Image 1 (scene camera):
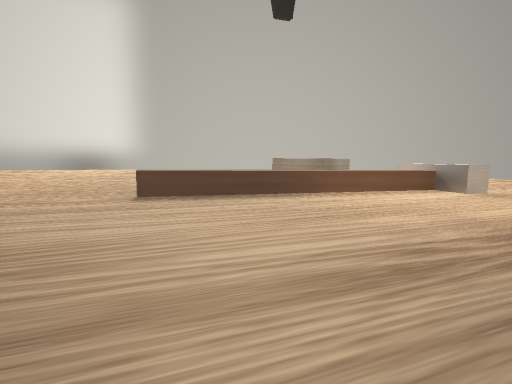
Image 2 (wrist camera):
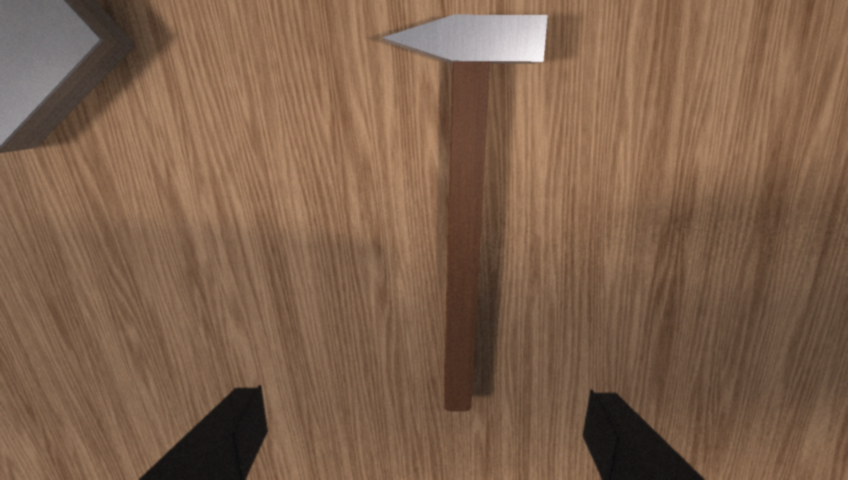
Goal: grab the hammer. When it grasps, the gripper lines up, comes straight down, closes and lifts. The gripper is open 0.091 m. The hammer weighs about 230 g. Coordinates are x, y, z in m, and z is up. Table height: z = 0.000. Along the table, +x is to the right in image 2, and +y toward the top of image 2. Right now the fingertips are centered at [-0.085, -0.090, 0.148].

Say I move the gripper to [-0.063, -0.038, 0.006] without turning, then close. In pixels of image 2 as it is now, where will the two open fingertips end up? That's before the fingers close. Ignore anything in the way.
[384, 152] and [546, 154]

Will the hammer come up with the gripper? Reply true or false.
true

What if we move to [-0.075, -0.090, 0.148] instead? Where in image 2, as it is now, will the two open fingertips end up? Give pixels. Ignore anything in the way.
[301, 408] and [623, 413]

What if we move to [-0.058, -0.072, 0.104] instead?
[376, 282] and [624, 286]

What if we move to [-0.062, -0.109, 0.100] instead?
[370, 361] and [594, 364]

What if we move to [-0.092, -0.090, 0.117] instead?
[277, 345] and [534, 348]

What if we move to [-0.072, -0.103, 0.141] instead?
[321, 425] and [615, 430]

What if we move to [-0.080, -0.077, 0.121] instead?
[304, 318] and [577, 322]

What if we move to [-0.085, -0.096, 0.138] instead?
[278, 401] and [572, 405]
